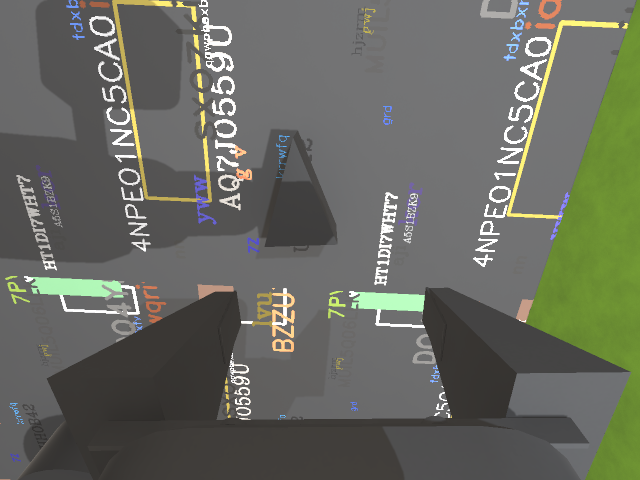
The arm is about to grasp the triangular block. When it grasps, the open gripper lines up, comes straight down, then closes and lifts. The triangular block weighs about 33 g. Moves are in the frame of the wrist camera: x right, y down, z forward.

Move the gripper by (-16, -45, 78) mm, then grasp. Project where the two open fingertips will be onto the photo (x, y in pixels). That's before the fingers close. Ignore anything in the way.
(243, 200) and (353, 198)

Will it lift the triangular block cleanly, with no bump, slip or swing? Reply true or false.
true

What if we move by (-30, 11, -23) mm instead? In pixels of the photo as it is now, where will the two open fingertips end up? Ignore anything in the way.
(110, 363) and (337, 360)

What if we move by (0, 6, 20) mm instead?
(251, 312) and (408, 309)

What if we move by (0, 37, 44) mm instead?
(261, 368) and (395, 366)
